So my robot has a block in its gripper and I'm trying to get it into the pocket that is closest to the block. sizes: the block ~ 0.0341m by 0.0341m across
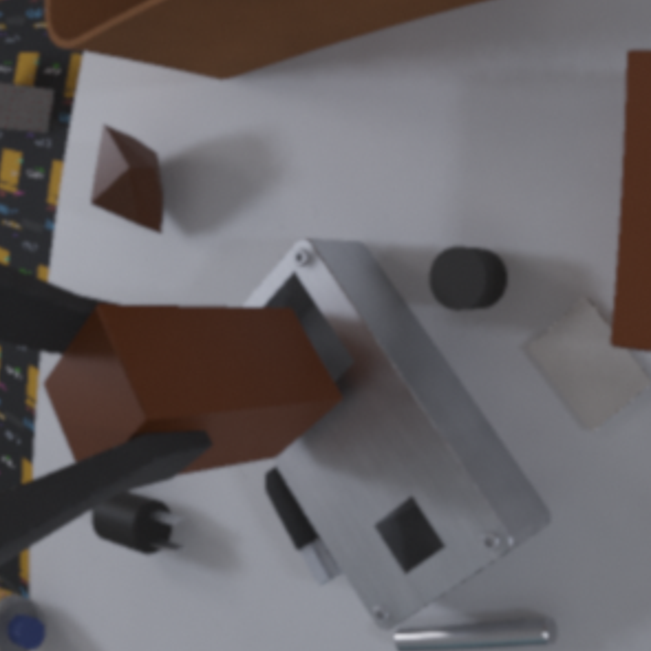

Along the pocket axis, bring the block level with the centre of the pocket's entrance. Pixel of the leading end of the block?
(293, 382)
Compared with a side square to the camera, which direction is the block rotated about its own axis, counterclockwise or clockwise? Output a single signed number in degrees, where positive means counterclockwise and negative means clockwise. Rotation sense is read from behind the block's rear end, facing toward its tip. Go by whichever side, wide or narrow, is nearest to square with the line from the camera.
31
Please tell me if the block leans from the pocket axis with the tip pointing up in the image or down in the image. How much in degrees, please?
down, 3°
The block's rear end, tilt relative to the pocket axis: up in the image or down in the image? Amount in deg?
up, 3°
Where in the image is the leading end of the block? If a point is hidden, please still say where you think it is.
(285, 383)
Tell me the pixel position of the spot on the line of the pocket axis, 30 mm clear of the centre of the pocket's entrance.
(223, 359)
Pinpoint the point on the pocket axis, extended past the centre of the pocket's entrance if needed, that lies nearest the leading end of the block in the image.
(281, 351)
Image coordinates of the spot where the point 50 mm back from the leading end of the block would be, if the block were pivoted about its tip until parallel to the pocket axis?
(165, 404)
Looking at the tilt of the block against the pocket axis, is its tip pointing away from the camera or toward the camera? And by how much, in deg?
0°
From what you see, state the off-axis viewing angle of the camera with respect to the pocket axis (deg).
41°
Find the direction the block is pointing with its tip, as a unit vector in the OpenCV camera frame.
[0.56, -0.07, 0.83]
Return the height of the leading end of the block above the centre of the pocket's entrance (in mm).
4.0 mm
